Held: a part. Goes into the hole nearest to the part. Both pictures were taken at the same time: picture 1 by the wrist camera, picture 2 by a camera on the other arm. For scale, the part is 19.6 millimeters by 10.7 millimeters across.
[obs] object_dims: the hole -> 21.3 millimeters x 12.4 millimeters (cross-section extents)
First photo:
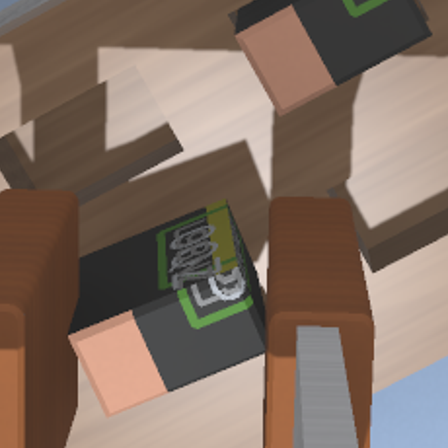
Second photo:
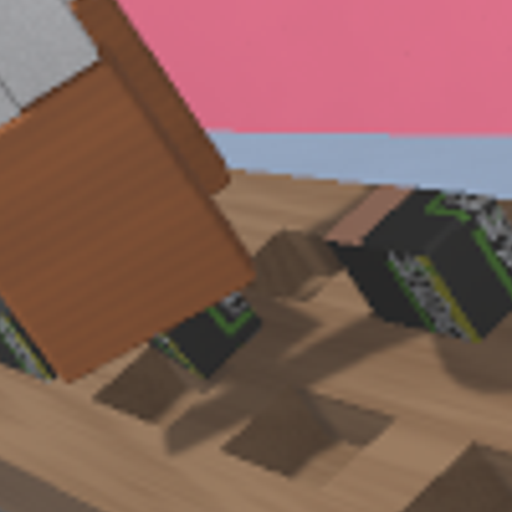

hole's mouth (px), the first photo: (185, 318)
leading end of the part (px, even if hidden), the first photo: (167, 263)
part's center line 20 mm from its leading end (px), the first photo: (171, 340)
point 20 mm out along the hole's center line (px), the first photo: (173, 391)
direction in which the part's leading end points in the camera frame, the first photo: [-0.10, -0.22, 0.97]
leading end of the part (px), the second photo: (202, 334)
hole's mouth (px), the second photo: (159, 384)
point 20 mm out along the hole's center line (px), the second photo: (78, 271)
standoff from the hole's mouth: 2.4 mm
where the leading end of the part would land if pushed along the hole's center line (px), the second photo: (211, 347)
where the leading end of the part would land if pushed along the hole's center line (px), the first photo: (169, 256)
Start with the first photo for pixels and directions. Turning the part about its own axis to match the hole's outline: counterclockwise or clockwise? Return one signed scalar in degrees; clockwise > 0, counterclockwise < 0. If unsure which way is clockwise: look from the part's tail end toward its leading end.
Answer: -7
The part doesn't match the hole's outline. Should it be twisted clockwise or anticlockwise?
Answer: anticlockwise
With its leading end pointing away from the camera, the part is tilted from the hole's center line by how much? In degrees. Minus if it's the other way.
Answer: -2
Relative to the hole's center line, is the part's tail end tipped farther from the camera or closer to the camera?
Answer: farther
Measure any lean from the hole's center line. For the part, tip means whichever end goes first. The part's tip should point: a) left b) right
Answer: b
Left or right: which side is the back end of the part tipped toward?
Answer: Right
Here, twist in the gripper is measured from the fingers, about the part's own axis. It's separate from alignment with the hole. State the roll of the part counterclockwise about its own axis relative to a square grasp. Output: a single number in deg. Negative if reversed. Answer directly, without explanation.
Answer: 23
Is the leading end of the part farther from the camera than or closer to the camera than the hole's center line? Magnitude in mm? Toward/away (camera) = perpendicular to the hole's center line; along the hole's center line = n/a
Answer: closer, 7.7 mm
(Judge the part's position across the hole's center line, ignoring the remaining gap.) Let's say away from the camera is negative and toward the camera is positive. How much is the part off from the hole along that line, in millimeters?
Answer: +7.7 mm
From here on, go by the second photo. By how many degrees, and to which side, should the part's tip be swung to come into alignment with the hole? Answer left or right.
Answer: 4 degrees, left
